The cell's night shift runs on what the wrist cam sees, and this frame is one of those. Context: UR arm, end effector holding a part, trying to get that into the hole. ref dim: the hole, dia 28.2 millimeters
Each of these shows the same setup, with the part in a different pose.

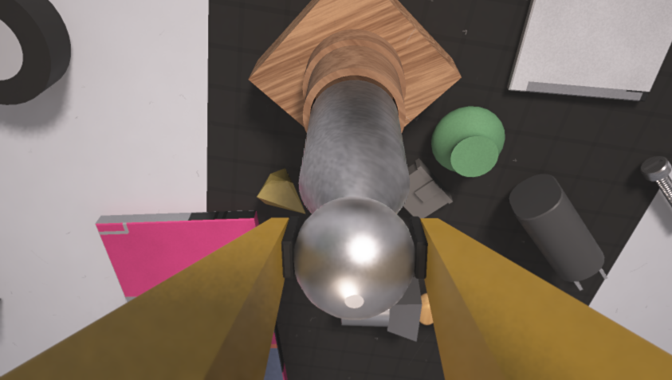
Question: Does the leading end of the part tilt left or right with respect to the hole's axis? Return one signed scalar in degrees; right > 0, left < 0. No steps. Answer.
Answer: 0

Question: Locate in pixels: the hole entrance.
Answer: (354, 117)

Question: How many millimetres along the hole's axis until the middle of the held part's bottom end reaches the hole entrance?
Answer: 3.2 mm

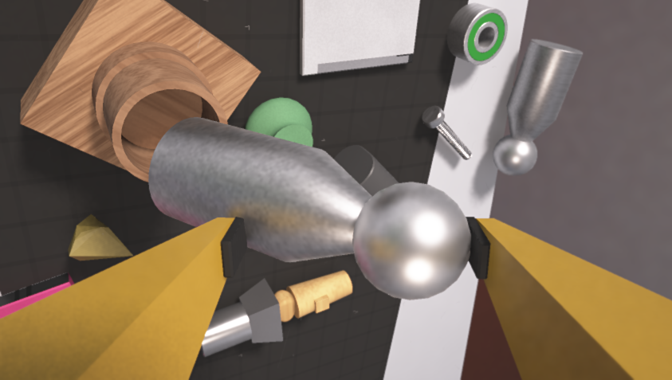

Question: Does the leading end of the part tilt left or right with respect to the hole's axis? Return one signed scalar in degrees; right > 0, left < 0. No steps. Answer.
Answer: -31

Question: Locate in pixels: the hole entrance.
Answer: (173, 135)

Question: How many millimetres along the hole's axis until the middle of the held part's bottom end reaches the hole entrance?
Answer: 16.8 mm

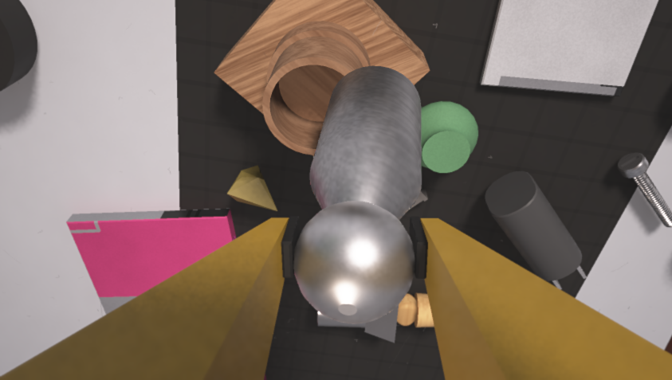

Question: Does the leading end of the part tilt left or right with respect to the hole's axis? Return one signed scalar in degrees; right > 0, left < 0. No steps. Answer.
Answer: 5

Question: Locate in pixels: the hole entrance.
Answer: (314, 108)

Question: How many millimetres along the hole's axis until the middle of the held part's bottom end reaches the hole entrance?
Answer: 2.1 mm

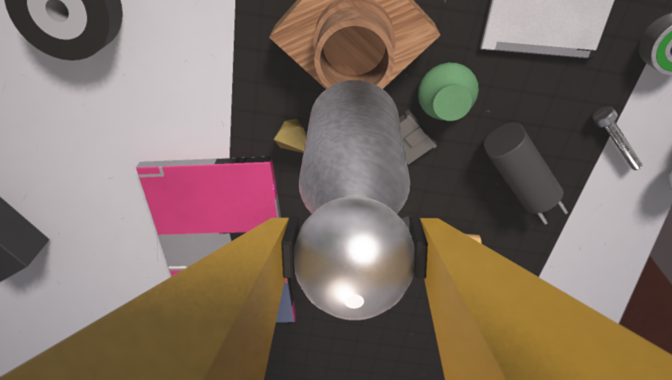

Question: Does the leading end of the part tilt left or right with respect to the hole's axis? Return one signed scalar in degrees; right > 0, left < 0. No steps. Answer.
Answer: 0

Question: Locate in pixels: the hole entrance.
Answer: (354, 60)

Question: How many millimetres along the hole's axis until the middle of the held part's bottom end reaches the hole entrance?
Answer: 57.9 mm

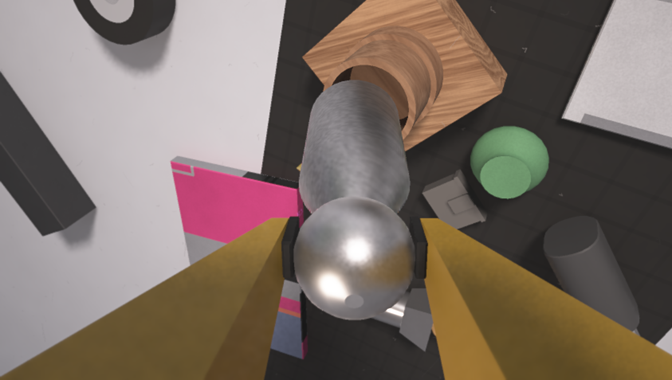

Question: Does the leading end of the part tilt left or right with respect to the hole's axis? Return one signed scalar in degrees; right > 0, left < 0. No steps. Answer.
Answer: -20

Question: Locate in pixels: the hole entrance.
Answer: (367, 106)

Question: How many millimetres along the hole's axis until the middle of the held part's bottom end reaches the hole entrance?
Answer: 13.3 mm

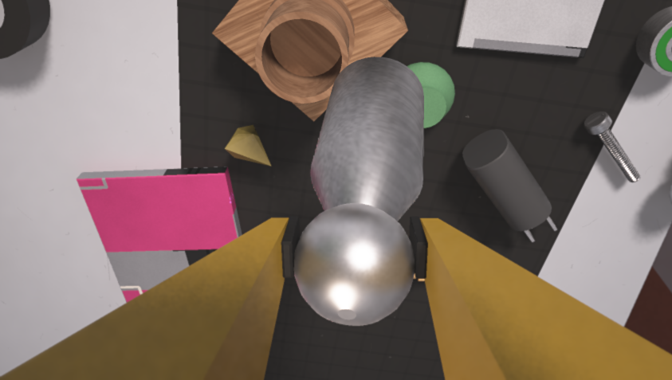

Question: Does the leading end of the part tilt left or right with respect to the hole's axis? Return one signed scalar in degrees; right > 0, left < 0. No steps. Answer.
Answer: 5

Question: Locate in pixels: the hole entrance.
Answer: (301, 59)

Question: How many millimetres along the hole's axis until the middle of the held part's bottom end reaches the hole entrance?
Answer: 29.5 mm

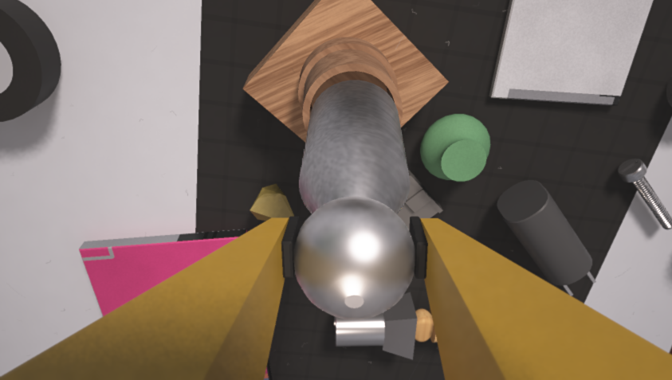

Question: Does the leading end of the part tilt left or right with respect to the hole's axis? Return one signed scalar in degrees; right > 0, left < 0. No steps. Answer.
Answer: 5

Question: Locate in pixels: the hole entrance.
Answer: (352, 113)

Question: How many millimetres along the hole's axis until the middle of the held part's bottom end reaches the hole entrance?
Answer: 7.8 mm

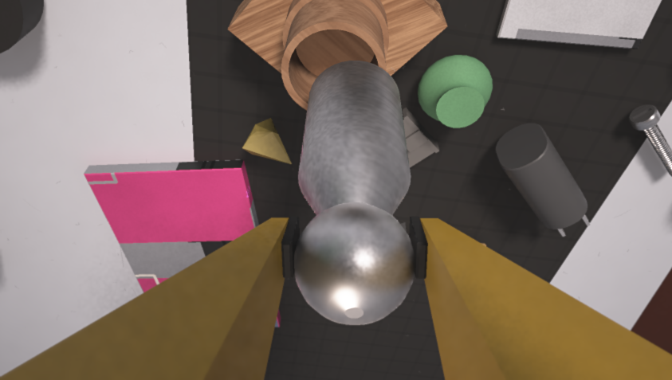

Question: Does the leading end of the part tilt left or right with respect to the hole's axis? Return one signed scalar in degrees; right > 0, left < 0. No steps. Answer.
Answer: 0

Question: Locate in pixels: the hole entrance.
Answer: (333, 72)

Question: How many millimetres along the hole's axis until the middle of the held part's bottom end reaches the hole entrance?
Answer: 9.0 mm
